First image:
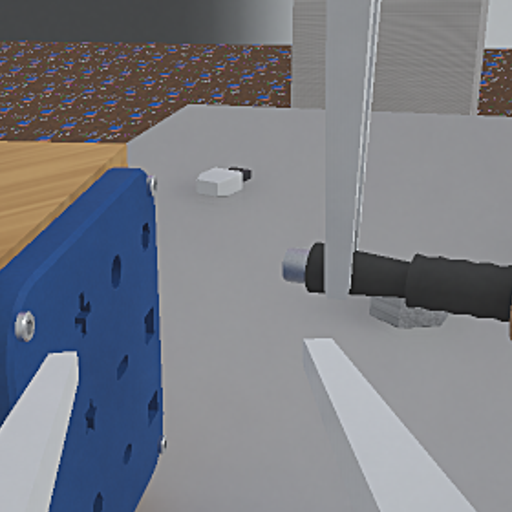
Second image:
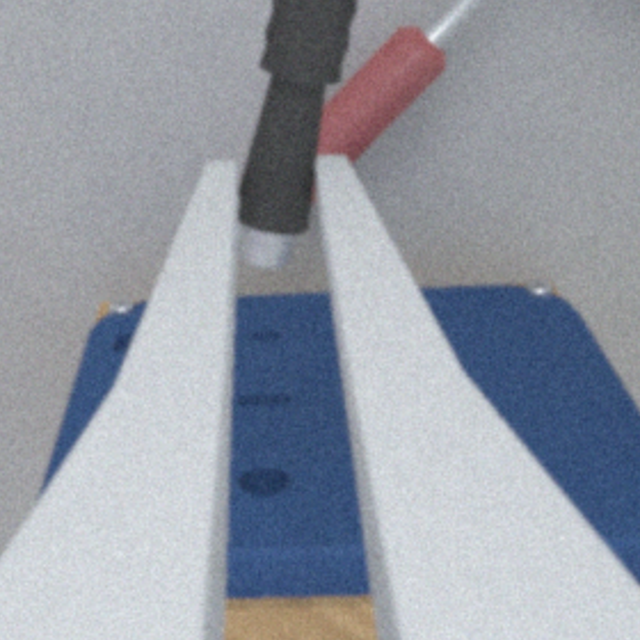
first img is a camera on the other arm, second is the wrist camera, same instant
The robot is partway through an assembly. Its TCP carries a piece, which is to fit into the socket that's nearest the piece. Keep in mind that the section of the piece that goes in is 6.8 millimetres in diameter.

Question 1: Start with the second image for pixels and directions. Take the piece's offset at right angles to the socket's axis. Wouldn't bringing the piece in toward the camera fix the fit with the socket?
No
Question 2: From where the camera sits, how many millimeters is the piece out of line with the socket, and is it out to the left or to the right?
1.4 mm, to the right
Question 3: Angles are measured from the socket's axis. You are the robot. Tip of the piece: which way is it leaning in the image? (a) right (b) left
b
